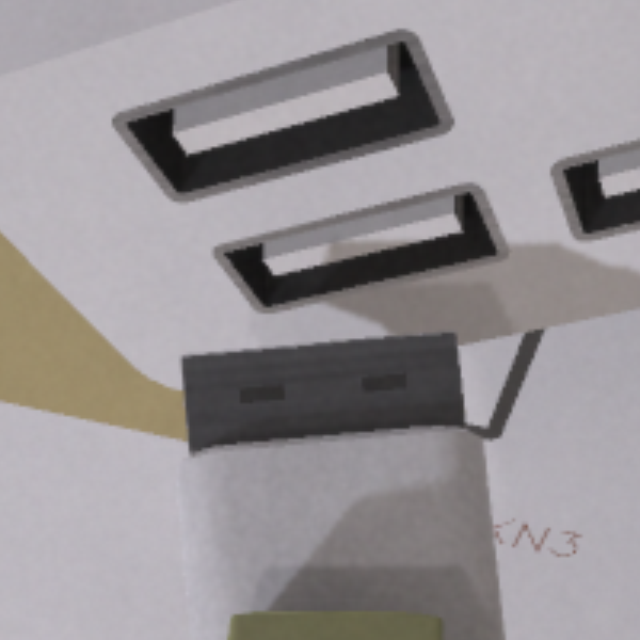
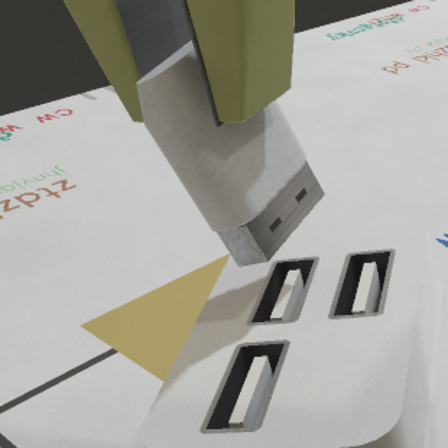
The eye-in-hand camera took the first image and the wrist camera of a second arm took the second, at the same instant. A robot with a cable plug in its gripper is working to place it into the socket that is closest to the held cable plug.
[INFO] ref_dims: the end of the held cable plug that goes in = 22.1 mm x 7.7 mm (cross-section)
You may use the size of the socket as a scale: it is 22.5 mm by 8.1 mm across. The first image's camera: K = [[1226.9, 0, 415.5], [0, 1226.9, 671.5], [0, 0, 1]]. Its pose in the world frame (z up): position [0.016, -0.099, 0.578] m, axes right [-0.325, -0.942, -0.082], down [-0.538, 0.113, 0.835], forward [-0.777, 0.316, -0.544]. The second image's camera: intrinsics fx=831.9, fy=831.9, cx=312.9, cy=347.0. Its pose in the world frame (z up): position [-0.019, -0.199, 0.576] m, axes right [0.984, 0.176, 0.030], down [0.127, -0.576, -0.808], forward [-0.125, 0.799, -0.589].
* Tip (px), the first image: (321, 358)
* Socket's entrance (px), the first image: (360, 253)
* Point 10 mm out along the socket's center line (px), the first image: (358, 351)
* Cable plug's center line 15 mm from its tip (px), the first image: (338, 535)
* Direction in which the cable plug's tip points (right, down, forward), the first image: [-0.10, -0.99, 0.08]
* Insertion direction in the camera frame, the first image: [0.00, -0.94, 0.34]
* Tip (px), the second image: (283, 230)
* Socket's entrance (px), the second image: (284, 289)
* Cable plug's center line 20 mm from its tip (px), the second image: (228, 137)
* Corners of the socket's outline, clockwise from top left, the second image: (276, 262), (315, 258), (293, 319), (251, 323)
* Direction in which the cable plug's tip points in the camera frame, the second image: [0.47, 0.76, 0.46]
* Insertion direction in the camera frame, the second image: [0.20, 0.81, 0.54]
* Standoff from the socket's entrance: 11.3 mm
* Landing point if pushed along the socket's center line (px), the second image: (296, 281)
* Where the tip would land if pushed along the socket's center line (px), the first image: (324, 246)
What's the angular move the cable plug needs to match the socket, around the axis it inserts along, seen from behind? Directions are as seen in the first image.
21 degrees counterclockwise
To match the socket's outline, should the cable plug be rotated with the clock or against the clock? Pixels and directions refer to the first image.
against
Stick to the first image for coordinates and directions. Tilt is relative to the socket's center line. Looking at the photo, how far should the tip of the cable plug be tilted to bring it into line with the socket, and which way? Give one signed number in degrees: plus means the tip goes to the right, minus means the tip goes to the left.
7°
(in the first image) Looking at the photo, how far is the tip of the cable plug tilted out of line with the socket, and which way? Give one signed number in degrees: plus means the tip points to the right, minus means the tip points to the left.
-7°
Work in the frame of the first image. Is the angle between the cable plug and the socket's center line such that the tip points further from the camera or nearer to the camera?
Nearer
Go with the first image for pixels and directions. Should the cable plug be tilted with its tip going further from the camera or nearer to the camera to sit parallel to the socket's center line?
Further
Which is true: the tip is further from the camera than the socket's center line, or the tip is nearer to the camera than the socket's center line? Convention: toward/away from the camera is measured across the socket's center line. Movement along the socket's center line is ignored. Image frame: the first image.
Nearer
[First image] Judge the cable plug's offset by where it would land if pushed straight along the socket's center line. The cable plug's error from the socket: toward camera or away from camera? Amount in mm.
Toward camera, 0.6 mm.
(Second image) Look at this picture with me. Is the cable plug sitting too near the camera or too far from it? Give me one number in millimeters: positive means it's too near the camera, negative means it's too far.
-1.9 mm
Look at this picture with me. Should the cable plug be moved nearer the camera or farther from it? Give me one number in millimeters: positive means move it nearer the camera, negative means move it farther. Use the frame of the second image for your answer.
+1.9 mm
